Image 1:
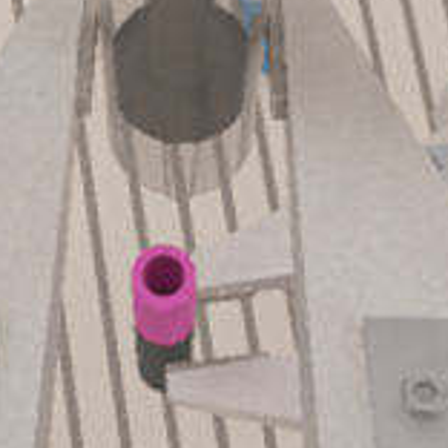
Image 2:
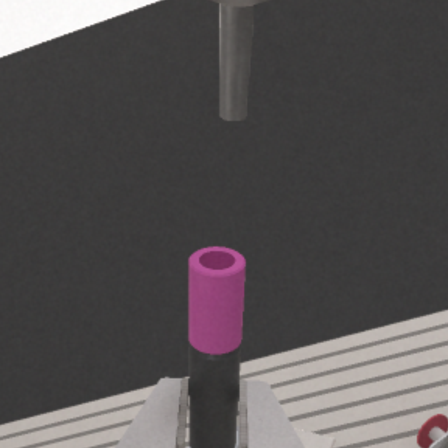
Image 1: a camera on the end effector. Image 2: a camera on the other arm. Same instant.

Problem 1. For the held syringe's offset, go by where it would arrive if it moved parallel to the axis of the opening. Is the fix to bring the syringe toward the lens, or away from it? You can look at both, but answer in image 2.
Away from the lens, 3.0 mm.
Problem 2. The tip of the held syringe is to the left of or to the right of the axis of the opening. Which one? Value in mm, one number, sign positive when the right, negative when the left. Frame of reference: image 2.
2.2
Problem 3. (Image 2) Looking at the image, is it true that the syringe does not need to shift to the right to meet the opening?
Yes
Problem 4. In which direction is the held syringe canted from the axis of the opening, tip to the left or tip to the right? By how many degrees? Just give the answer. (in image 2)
0°
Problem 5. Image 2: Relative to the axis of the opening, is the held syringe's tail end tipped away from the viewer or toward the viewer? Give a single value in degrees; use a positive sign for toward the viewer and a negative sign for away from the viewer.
0
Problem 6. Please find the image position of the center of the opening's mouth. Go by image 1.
(163, 275)
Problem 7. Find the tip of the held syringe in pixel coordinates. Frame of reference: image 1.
(179, 189)
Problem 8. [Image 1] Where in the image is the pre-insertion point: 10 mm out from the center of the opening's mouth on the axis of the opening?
(163, 255)
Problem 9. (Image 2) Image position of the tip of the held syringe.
(233, 116)
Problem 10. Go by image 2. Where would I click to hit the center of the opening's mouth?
(217, 260)
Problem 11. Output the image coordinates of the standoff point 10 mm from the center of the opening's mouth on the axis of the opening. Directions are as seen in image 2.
(218, 217)
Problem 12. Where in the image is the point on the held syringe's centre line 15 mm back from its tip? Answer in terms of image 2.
(236, 30)
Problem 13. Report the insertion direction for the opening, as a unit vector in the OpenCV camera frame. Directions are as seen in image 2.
[-0.02, 0.83, 0.55]
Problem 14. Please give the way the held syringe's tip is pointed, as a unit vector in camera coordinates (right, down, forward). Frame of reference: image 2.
[-0.02, 0.83, 0.55]
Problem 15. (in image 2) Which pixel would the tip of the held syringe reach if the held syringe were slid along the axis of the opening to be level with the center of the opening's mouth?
(227, 268)
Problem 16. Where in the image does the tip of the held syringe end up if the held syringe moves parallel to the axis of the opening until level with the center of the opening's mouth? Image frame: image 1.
(178, 260)
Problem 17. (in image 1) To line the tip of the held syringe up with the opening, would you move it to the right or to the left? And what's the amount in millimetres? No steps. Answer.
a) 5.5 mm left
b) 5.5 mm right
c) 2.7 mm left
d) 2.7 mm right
c
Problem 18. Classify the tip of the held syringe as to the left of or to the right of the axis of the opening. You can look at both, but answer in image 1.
Right
